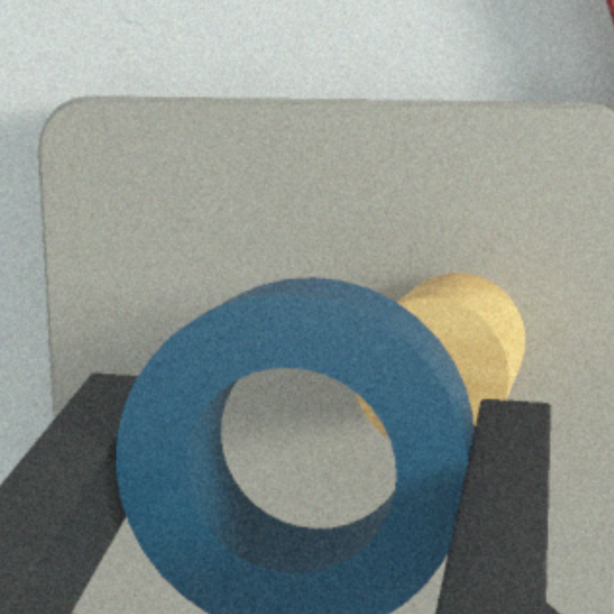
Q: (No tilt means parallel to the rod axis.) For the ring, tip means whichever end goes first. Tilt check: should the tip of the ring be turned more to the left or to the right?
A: right
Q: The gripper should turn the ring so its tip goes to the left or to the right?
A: So the tip goes to the right.
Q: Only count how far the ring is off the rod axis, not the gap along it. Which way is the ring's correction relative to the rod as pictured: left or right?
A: Right
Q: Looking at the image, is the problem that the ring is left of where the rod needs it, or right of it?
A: It's left of it.
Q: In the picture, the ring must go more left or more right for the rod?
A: More right
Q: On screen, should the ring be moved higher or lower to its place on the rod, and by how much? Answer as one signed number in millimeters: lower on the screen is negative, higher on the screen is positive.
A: +6.9 mm
